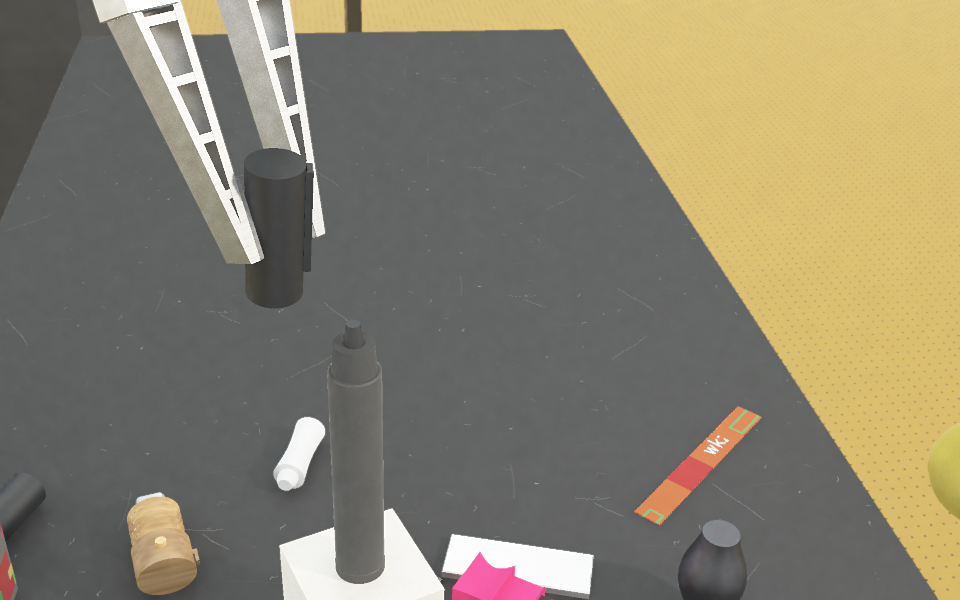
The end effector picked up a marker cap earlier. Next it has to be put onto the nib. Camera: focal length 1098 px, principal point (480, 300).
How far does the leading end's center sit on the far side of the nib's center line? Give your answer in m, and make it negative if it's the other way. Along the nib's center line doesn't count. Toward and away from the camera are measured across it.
0.018
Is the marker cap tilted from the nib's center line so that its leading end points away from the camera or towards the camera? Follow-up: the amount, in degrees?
Away, 5°
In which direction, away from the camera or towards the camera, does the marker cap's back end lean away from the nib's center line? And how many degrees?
Towards, 5°
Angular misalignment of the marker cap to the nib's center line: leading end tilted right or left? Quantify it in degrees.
Left, 4°
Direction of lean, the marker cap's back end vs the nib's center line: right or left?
Right
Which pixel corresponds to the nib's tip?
(353, 323)
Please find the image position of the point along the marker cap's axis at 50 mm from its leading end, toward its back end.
(275, 166)
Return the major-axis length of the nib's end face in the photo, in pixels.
14 px
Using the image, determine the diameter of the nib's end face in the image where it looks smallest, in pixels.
8 px
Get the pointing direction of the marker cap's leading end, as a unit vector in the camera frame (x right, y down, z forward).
[-0.12, 0.79, 0.60]
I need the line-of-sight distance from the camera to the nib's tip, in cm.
37.3 cm
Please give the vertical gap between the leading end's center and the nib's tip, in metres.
0.003 m
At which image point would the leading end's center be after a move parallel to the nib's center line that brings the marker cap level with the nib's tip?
(274, 299)
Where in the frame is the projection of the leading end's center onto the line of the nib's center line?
(353, 316)
